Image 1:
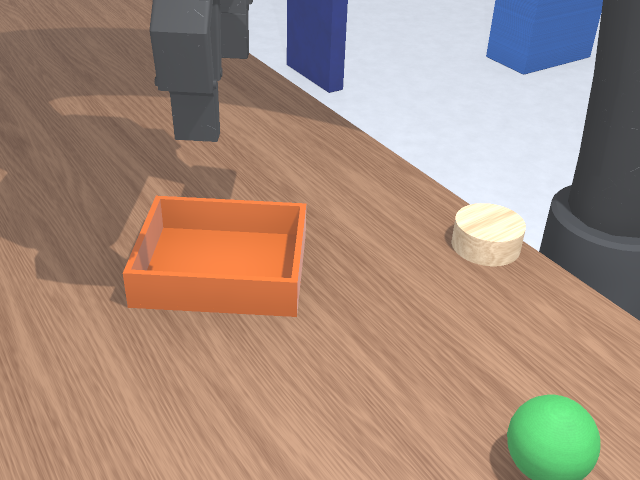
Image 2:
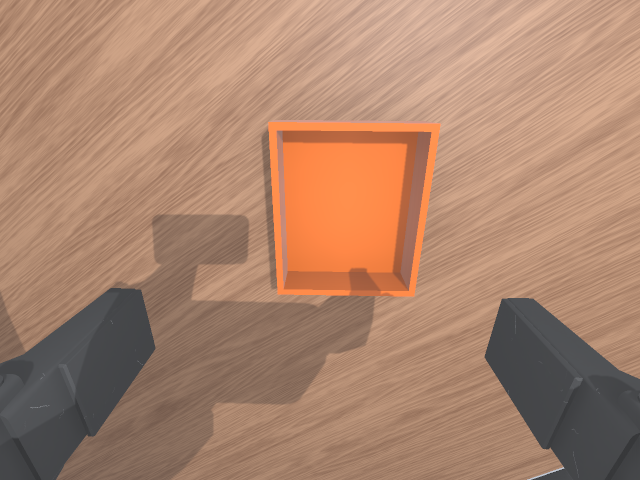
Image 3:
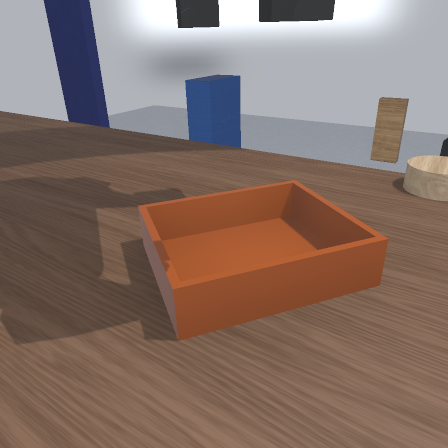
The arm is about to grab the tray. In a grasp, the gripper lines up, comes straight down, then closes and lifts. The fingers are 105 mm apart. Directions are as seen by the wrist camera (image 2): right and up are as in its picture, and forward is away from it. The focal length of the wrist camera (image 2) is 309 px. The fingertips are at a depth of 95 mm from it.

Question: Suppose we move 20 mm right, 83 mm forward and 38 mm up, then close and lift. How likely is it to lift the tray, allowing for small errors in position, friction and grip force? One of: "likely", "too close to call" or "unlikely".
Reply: too close to call
